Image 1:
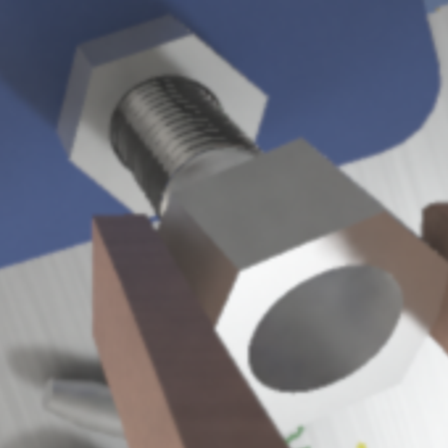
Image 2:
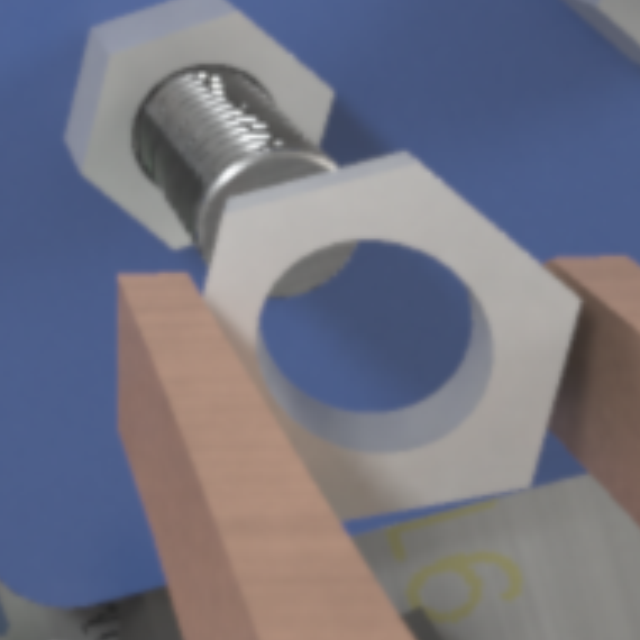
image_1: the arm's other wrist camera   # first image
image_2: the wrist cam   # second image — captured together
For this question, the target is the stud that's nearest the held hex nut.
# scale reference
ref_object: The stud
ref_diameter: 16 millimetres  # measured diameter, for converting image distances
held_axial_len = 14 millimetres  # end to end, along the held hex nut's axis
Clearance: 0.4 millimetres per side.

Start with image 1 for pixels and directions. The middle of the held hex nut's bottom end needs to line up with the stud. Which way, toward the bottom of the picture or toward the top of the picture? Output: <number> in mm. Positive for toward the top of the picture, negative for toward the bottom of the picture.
-1.7

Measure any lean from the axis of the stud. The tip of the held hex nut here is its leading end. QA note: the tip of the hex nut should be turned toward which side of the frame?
Right

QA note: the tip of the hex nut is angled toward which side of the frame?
Left

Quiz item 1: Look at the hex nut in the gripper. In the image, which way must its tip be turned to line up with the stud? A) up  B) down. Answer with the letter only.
B
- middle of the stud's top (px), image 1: (226, 206)
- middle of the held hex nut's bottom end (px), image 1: (249, 249)
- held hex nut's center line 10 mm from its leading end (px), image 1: (303, 307)
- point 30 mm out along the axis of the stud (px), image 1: (314, 321)
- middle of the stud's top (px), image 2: (280, 227)
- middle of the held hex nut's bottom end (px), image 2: (362, 316)
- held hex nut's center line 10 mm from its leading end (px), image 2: (368, 337)
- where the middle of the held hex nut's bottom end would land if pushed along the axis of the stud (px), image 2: (304, 244)
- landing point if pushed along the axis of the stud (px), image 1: (207, 193)

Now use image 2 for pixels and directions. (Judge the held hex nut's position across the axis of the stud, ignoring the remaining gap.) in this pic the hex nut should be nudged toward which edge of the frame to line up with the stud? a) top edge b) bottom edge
a
